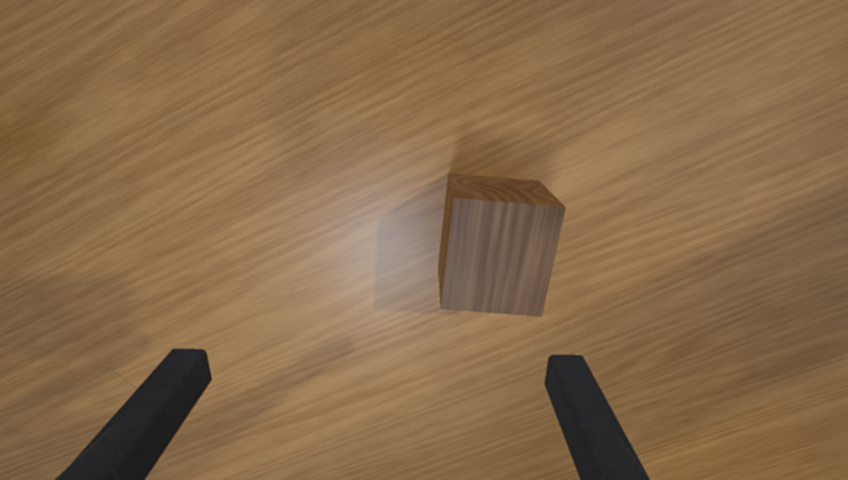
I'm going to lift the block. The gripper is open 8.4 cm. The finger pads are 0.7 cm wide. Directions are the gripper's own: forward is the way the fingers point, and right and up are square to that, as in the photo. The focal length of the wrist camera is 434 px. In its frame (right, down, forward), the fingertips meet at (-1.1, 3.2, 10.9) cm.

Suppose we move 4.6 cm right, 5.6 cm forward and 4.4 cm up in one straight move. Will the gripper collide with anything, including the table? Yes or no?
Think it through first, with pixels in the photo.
Path of the gripper's tip: (378, 367) to (530, 152)
Height above the table: 8.8 cm to 3.2 cm
Nothing is in the way.
Answer: No
